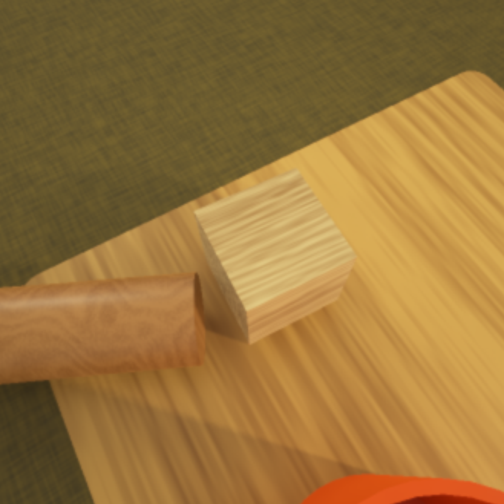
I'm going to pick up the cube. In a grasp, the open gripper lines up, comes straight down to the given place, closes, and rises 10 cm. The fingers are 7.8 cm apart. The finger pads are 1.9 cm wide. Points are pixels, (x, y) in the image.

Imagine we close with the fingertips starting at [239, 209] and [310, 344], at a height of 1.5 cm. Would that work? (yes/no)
yes
